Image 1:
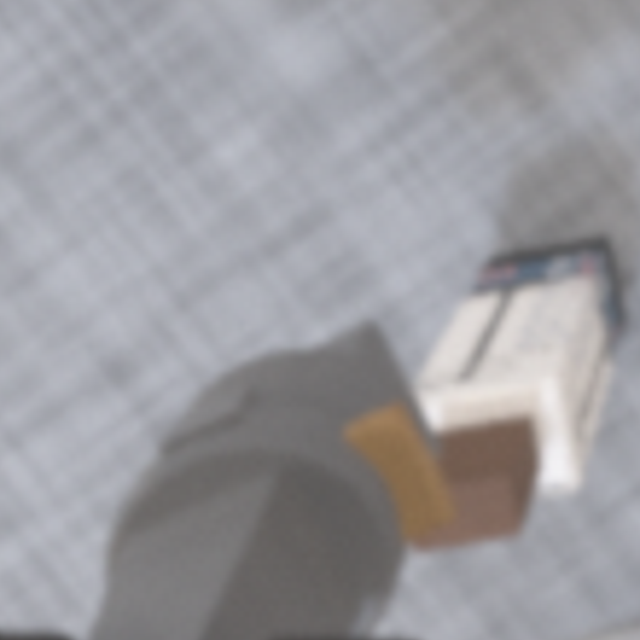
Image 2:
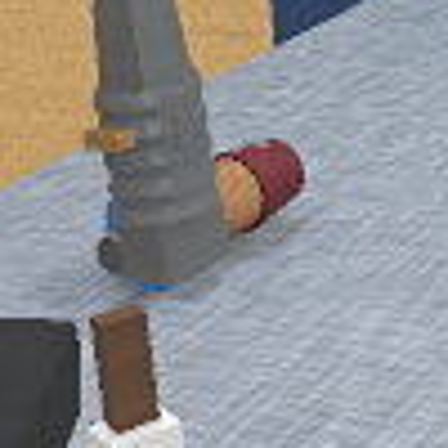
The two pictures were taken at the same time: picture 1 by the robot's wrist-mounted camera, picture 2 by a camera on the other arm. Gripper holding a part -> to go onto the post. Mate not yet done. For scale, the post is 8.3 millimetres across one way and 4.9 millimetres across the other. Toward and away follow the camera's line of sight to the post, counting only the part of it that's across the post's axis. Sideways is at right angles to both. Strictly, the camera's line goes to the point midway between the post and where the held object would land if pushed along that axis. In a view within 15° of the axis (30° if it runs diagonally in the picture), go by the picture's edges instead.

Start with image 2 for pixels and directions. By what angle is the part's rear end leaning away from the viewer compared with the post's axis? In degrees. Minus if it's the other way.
2

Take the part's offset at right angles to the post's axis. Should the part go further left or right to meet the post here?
left

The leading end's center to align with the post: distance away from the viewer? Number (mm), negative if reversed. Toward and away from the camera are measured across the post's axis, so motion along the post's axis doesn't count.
7.0

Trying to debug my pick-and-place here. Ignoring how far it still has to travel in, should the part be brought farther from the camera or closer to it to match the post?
Farther

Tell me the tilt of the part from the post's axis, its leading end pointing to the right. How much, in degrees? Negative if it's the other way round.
2

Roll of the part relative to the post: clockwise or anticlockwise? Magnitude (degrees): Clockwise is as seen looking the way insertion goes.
anticlockwise, 15°

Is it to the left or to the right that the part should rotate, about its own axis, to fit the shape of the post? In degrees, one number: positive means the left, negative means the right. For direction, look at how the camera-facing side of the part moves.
15
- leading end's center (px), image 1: [321, 424]
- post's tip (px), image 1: [461, 515]
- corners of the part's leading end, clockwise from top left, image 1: [196, 399], [375, 315], [445, 448], [268, 531]
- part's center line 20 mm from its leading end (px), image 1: [278, 511]
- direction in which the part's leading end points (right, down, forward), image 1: [-0.03, -0.23, 0.97]
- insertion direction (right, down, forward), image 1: [0.00, -0.19, 0.98]
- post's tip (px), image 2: [117, 314]
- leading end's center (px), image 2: [178, 267]
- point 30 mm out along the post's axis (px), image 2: [93, 145]
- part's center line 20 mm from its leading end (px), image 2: [158, 150]
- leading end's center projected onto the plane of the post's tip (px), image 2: [185, 321]
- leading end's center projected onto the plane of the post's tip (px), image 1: [343, 393]
